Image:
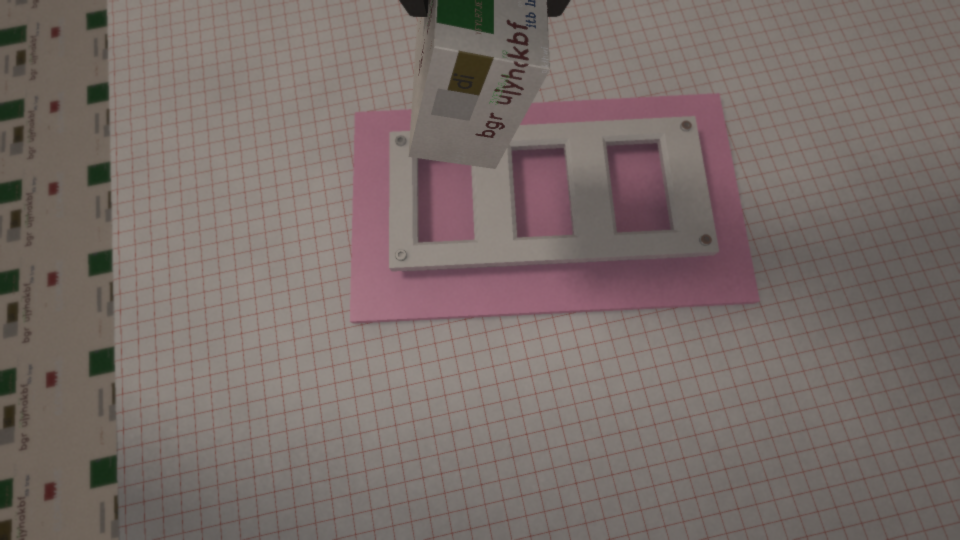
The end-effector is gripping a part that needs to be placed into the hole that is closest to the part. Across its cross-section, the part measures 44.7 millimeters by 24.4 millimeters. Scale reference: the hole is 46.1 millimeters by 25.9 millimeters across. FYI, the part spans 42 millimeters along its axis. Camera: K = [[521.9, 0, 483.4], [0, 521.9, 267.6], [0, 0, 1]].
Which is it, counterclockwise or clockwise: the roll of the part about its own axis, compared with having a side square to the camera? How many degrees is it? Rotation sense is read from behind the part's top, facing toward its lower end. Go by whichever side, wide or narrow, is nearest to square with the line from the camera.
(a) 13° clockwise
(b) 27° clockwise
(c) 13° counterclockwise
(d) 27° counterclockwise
c

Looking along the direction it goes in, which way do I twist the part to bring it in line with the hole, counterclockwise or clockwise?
Twist it 3° counterclockwise.

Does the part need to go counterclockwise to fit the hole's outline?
Yes

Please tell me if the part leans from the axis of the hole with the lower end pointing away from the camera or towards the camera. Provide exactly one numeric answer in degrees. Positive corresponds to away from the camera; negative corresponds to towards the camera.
-1

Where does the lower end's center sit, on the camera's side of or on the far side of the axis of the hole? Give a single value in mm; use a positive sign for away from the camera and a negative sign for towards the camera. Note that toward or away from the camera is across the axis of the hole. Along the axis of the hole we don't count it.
-12.3

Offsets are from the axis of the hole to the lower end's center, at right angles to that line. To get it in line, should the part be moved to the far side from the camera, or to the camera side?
To the far side from the camera, 12.3 mm.

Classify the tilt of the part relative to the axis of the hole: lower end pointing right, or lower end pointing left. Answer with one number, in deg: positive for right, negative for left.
-16

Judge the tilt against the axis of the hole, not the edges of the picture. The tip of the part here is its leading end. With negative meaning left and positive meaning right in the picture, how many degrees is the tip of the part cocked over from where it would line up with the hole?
-16°

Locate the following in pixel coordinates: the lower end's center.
x=454, y=96

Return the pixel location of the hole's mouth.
x=444, y=192

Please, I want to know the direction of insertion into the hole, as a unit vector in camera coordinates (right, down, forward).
[0.02, 0.27, 0.96]

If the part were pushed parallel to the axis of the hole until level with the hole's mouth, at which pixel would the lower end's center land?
x=469, y=213

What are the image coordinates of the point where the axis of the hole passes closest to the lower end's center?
x=415, y=66
